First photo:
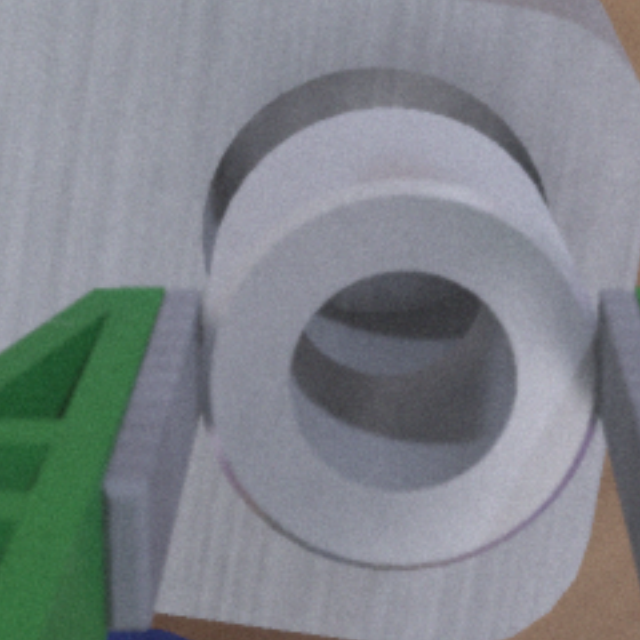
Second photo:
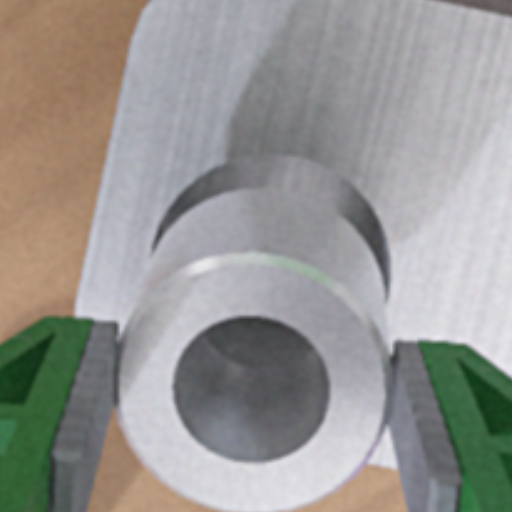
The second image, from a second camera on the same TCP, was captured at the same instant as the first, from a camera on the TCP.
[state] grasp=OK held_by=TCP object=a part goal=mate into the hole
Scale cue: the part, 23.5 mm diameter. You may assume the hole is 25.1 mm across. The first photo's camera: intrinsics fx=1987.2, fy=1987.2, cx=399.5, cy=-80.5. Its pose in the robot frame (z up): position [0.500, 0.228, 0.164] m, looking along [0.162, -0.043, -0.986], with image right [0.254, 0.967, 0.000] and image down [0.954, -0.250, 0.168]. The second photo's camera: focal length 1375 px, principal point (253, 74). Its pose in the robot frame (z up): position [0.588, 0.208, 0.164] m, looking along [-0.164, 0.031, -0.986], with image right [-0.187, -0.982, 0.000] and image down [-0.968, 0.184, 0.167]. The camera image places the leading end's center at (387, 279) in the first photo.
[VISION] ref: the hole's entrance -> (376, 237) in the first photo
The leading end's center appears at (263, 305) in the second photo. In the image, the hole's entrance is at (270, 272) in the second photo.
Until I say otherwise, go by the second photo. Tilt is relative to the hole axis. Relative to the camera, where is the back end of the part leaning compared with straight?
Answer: Away from the camera
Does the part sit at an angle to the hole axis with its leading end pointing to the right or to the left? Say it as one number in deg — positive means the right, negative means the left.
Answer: 3
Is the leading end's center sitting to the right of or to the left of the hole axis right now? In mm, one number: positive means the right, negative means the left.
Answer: -1
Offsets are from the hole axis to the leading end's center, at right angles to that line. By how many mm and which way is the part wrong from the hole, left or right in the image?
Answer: 1 mm left
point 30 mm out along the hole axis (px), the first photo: (370, 409)
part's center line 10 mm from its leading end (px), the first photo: (395, 329)
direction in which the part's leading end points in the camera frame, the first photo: [-0.06, -0.13, 0.99]
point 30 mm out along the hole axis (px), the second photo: (275, 385)
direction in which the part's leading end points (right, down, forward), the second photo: [0.06, -0.20, 0.98]
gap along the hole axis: 10 mm
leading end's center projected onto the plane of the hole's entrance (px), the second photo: (262, 274)
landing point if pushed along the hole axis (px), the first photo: (387, 233)
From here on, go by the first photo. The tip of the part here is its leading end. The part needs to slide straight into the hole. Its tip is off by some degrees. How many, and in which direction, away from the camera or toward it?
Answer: 2 degrees, away from the camera.
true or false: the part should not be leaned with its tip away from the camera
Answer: true
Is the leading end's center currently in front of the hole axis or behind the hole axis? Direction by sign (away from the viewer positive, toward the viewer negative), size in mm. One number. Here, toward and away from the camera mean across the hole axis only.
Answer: 0
